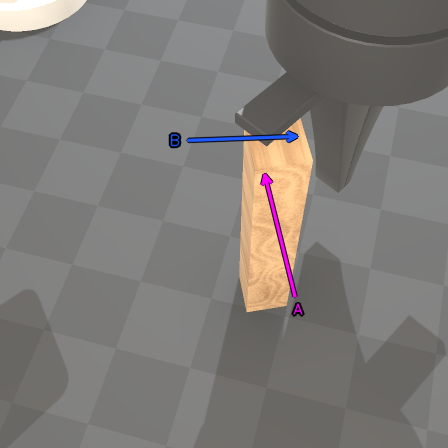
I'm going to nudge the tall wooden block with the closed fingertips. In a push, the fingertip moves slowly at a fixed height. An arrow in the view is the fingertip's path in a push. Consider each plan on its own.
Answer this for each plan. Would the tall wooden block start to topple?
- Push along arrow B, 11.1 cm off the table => Yes.
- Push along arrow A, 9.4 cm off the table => Yes.
